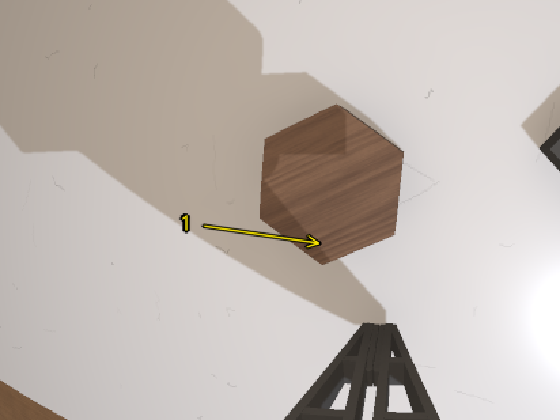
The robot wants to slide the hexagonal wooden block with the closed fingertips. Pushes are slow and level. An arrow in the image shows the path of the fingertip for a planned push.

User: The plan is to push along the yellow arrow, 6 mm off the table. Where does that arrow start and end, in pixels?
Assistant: From (204, 225) to (318, 243)

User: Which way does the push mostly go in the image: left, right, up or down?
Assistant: right

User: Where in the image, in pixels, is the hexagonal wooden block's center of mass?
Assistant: (333, 183)

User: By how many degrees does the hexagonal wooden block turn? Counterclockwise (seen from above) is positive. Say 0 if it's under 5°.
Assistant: 20
